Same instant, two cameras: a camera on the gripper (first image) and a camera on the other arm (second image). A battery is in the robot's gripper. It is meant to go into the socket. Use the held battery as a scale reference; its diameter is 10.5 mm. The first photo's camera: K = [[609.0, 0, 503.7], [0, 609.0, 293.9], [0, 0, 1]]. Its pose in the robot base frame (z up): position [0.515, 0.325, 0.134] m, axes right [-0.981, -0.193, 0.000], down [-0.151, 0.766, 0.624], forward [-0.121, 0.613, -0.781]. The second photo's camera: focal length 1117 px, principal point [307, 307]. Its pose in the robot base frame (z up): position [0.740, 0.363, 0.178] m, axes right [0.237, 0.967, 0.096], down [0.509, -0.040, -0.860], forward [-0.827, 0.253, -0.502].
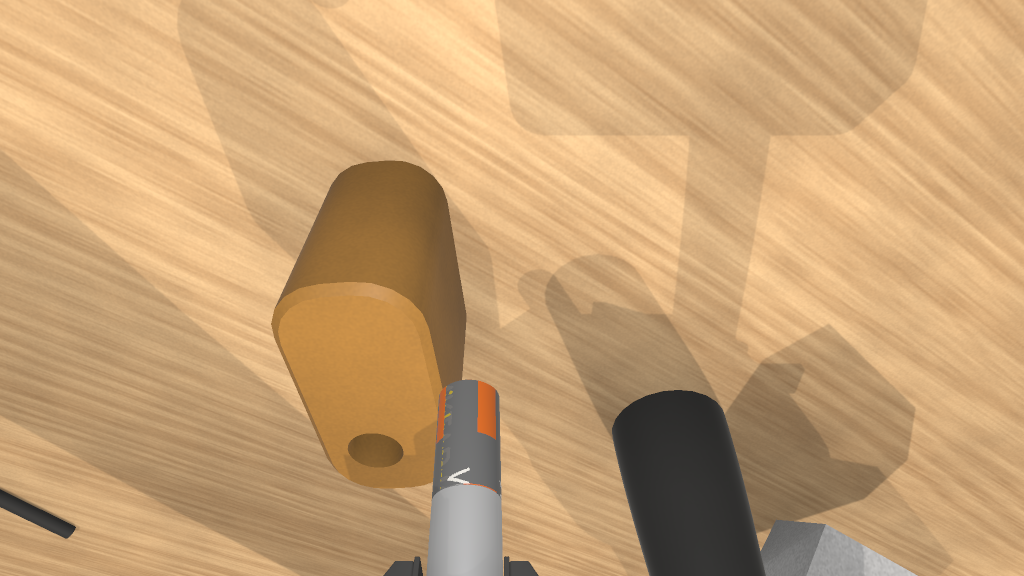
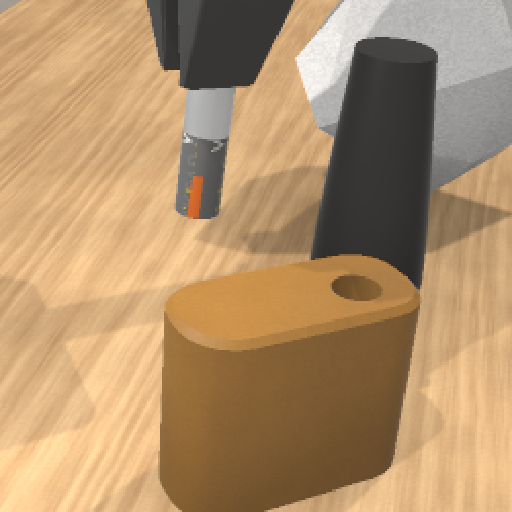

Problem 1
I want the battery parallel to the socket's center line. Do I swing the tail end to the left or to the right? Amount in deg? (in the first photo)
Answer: 2 deg left

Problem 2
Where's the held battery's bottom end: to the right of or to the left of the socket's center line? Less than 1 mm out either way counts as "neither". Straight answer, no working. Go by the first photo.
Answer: Right

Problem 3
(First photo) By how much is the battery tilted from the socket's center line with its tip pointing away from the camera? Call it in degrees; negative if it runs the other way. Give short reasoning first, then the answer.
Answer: If it were straight, the battery would be seen about 48° from end-on
It's seen about 53° from end-on
Its tail end leans 53 - 48 = 5° further from the camera, so its tip points nearer to the camera
Answer: -5

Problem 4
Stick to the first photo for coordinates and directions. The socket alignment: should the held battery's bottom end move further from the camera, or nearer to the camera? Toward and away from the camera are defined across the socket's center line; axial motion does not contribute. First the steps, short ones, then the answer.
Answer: The first photo: tip at [469, 397], socket at [375, 450]
The second photo: tip at [197, 211], socket at [356, 287]
Let g be the gap along the axis, d the offset away from the first photo's camera, and s the offset to the right in the first photo
s ≈ 16.6 mm
In the first photo it looks -11.2 mm out along the axis: 0.81 g + 0.59 d - 0.04 s = -11.2
In the second photo it looks -39.5 mm across the axis (right is positive): 0.94 d - 0.35 s = -39.5
Solving: g = 13.1 mm, d = -35.8 mm
Answer: Further
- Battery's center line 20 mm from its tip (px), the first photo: [466, 504]
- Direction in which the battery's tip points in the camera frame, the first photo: [-0.02, -0.68, 0.73]
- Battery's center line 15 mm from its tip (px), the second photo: [204, 151]
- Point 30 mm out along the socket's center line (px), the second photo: [372, 171]
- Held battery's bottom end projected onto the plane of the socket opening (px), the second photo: [194, 260]
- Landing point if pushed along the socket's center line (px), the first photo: [472, 345]

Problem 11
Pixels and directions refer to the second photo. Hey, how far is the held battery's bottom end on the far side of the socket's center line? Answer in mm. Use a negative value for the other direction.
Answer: 6.1

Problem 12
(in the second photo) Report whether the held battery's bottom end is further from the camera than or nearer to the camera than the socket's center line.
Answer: Further
